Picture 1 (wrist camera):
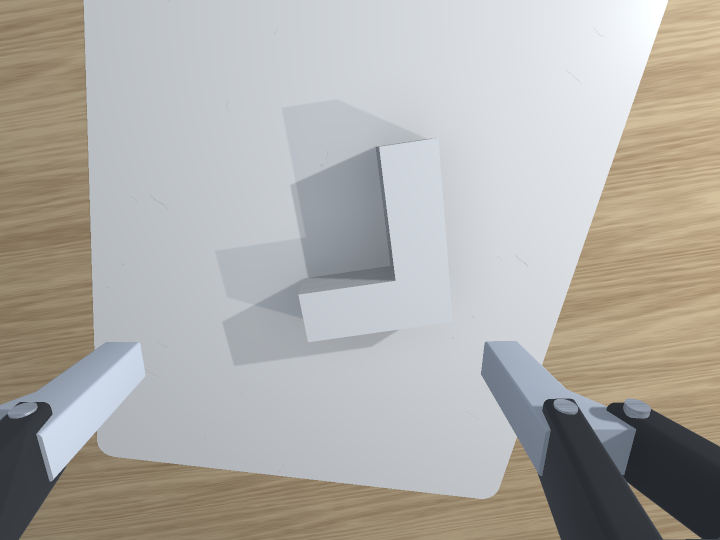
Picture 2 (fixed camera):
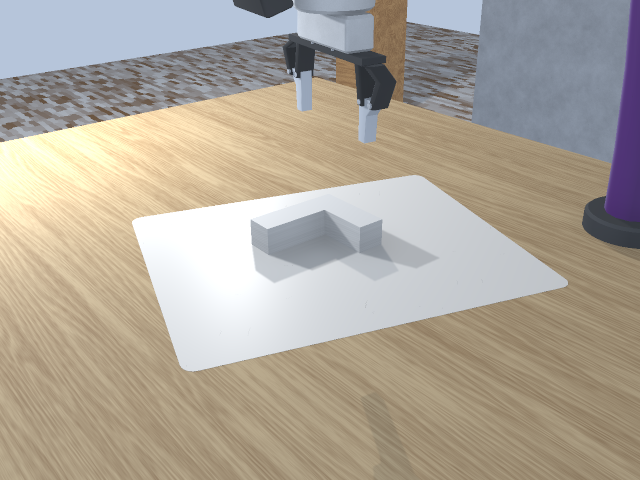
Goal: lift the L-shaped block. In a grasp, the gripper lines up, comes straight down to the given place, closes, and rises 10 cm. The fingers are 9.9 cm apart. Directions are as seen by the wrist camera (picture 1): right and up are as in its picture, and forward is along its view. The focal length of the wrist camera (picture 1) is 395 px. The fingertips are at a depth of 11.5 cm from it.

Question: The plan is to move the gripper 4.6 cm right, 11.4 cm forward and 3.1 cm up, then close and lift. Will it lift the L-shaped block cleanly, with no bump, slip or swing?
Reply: Yes.

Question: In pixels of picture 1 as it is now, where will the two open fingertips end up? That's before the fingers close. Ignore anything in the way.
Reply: (331, 260) and (501, 261)

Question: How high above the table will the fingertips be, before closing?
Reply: 1.2 cm

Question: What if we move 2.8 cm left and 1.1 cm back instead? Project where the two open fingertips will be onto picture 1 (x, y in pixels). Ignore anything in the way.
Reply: (13, 369) and (390, 367)

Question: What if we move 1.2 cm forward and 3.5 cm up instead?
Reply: (163, 242) and (471, 244)
